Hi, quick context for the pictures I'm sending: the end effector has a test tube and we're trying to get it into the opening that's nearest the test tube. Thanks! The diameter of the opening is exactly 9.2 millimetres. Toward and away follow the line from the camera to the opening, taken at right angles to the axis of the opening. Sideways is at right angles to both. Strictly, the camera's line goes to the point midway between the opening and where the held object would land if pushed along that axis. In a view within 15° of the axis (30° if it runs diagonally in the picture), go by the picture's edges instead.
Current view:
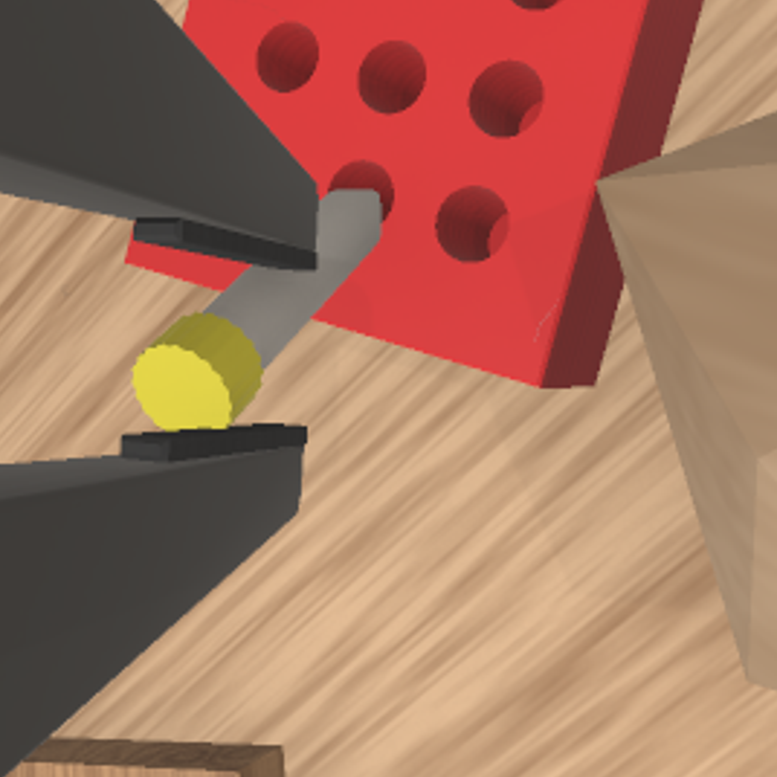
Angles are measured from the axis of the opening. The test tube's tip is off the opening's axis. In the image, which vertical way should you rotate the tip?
Down

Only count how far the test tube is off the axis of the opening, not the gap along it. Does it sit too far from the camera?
No.

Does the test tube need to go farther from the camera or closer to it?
Farther from the camera, by 2.5 mm.

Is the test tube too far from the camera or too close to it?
Too close to the camera, by 2.5 mm.
